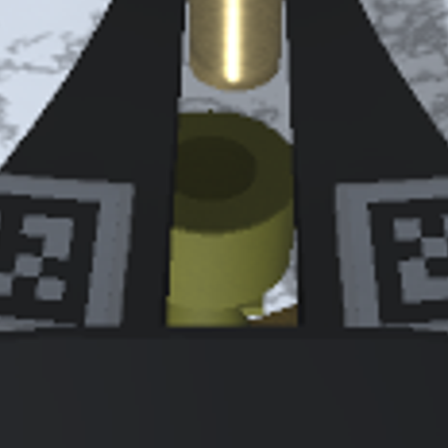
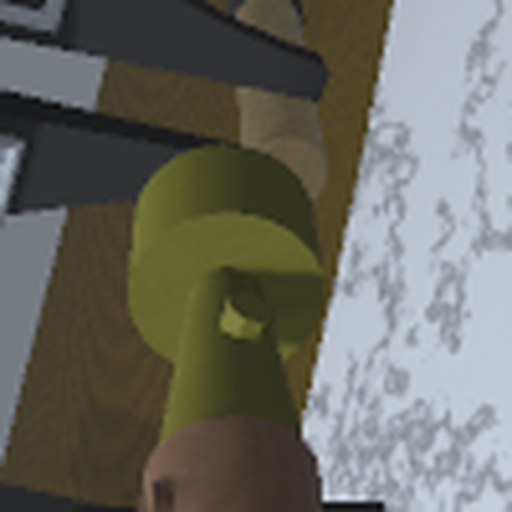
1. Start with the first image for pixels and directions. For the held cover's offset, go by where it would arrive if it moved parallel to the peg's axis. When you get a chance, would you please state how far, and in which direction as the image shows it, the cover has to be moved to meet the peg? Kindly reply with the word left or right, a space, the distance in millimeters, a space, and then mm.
right 3.0 mm
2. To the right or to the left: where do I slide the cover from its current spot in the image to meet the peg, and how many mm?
To the right, 3.0 mm
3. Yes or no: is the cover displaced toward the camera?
Yes
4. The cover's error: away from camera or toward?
Toward the camera.
